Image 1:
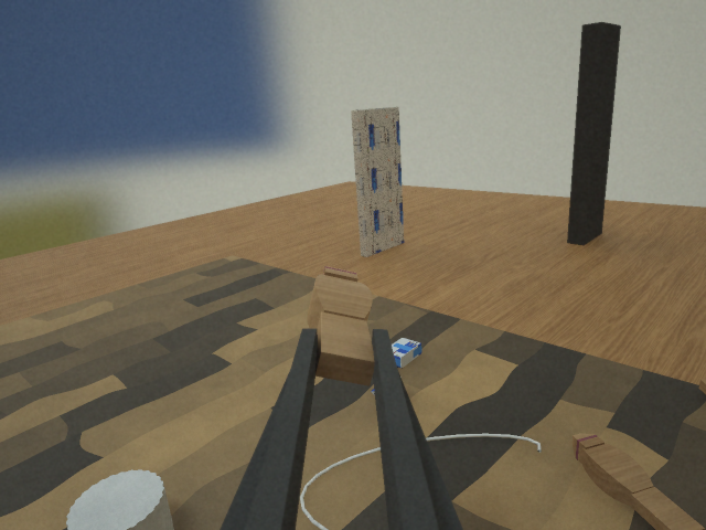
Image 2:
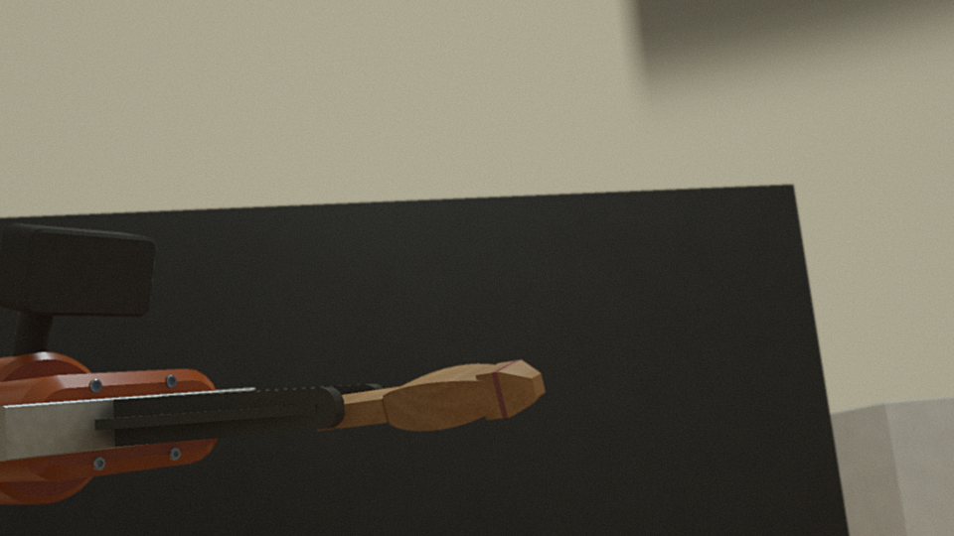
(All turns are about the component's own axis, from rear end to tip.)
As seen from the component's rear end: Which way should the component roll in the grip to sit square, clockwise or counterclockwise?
Counterclockwise
